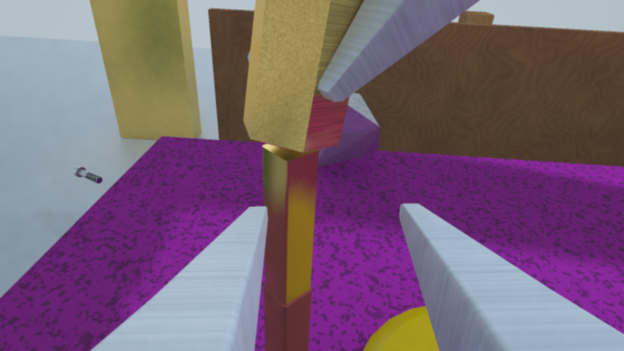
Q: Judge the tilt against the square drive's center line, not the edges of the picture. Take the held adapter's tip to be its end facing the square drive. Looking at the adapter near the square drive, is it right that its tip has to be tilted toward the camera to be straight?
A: No

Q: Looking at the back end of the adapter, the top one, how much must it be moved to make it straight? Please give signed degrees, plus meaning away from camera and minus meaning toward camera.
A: -4°

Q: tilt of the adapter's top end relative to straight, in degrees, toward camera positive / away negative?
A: -4°

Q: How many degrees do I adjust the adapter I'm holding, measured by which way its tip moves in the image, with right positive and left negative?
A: 8°

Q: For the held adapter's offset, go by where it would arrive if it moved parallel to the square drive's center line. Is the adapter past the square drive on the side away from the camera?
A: No

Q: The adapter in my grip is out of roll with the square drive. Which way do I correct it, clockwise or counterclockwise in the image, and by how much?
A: Clockwise, by 4°.

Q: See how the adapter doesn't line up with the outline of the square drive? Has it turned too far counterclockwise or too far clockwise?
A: counterclockwise
